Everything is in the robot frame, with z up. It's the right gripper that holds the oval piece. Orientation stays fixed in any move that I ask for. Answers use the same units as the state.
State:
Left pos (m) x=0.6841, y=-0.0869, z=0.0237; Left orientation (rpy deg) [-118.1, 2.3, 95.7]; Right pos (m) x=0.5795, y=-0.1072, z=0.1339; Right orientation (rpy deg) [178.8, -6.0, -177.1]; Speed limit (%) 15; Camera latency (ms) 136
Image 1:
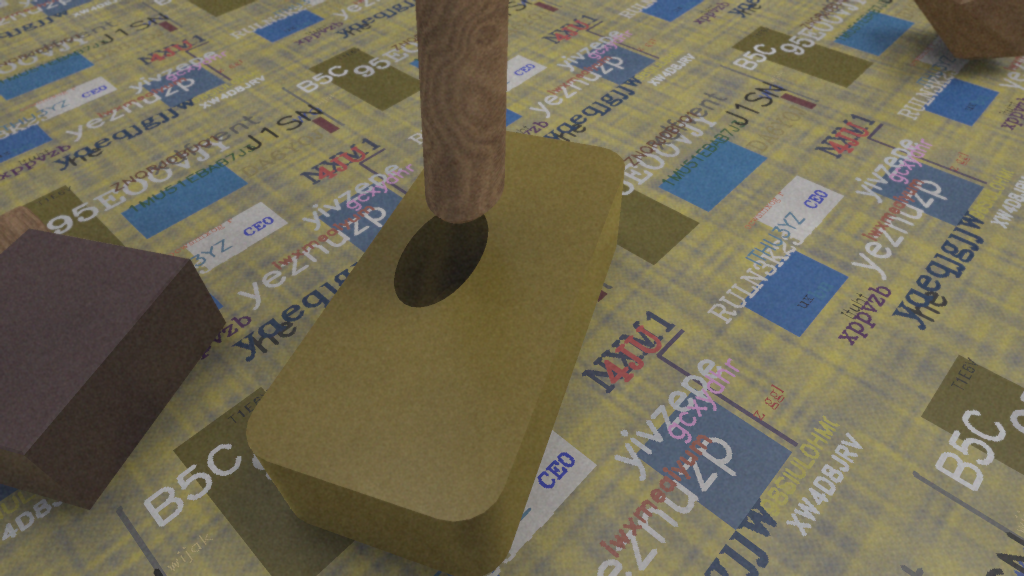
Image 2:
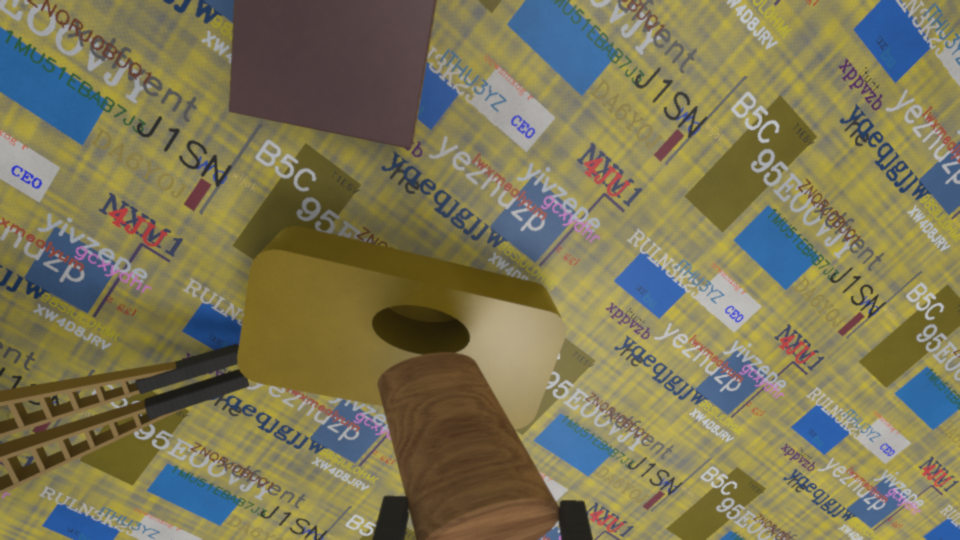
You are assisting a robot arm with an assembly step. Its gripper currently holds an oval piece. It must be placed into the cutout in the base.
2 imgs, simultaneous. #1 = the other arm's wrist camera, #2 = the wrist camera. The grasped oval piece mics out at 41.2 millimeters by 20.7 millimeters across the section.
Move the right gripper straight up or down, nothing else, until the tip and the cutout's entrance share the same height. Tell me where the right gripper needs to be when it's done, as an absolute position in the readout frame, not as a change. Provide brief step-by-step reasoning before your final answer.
Now at x=0.5795, y=-0.1072, z=0.1339
Move by x=0.0000, y=0.0000, z=-0.0215
x: 0.5795 + 0.0000 = 0.5795
y: -0.1072 + 0.0000 = -0.1072
z: 0.1339 - 0.0215 = 0.1124
So: x=0.5795, y=-0.1072, z=0.1124
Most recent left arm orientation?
[-118.1, 2.3, 95.7]
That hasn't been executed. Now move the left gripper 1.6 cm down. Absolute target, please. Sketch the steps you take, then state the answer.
Now at x=0.6841, y=-0.0869, z=0.0237
Move by x=0.0000, y=0.0000, z=-0.0160
x: 0.6841 + 0.0000 = 0.6841
y: -0.0869 + 0.0000 = -0.0869
z: 0.0237 - 0.0160 = 0.0077
So: x=0.6841, y=-0.0869, z=0.0077
